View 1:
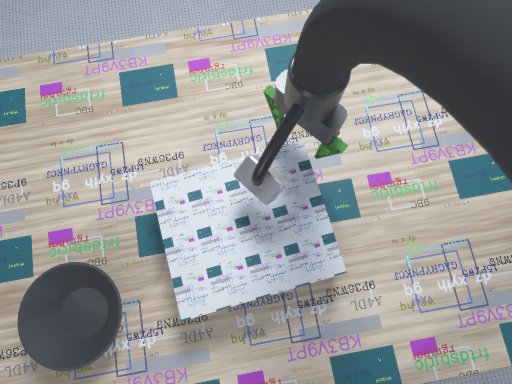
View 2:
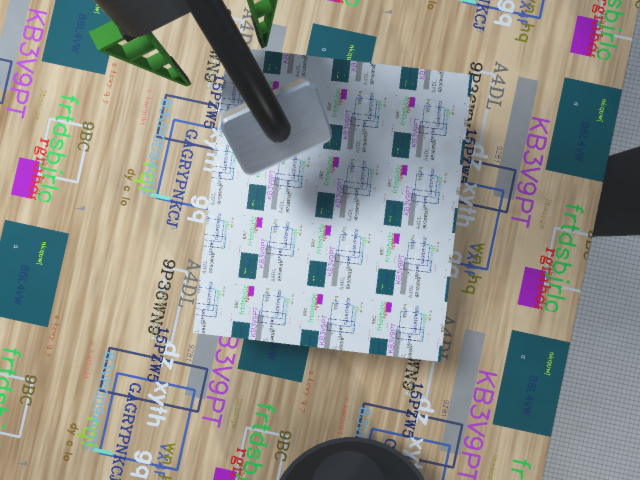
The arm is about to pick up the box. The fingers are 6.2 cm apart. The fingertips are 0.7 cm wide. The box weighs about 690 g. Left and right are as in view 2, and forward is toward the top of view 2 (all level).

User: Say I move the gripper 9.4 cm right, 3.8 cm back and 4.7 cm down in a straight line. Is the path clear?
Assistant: No
